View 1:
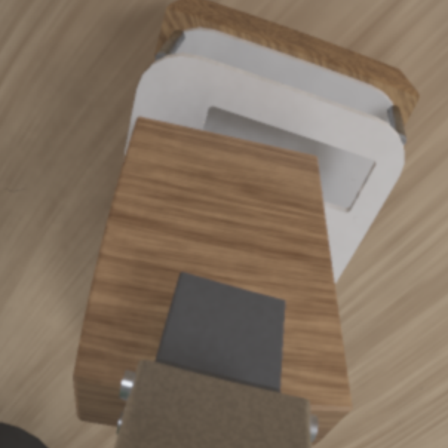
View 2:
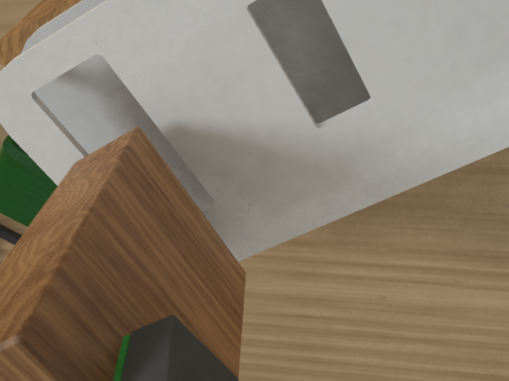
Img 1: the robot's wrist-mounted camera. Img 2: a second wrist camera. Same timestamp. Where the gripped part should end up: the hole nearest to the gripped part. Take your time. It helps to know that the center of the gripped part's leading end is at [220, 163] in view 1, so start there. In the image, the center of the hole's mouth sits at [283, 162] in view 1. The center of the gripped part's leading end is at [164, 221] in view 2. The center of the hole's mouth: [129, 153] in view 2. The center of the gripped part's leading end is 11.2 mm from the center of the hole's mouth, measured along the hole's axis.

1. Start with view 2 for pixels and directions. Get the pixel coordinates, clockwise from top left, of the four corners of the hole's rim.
[28, 94], [99, 52], [217, 204], [153, 234]
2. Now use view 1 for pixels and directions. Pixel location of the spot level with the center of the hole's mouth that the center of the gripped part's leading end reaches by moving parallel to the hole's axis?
[226, 144]
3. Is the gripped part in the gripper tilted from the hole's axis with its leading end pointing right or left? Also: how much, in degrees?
Left, 7.8°
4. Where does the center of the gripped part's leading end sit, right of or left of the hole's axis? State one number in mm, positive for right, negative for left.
-20.4
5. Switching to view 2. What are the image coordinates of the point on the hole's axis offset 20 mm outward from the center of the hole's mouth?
[116, 191]
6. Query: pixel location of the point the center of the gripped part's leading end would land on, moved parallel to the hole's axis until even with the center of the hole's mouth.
[168, 199]
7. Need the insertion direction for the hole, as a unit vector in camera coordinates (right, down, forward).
[0.00, -0.59, 0.81]
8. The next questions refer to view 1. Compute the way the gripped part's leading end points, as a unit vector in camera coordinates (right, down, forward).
[-0.11, -0.66, 0.74]
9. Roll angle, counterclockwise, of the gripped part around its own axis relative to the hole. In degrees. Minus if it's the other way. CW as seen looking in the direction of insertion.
1.0
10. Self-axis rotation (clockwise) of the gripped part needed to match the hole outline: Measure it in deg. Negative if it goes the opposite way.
1.0
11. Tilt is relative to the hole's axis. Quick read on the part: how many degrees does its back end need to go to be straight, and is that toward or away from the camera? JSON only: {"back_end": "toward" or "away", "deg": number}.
{"back_end": "toward", "deg": 3.8}
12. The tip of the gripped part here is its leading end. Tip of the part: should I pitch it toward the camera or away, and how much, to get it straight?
Away, 3.8°
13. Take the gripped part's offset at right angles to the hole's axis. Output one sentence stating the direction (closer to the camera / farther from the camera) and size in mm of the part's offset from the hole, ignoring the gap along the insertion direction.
The part is 2.0 mm closer to the camera.
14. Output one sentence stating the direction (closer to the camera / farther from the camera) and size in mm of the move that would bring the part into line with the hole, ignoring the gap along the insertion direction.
Move it 2.0 mm farther from the camera.
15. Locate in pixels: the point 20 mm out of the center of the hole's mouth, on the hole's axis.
[277, 198]
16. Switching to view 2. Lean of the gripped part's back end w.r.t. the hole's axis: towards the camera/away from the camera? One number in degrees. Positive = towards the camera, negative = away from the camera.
7.6
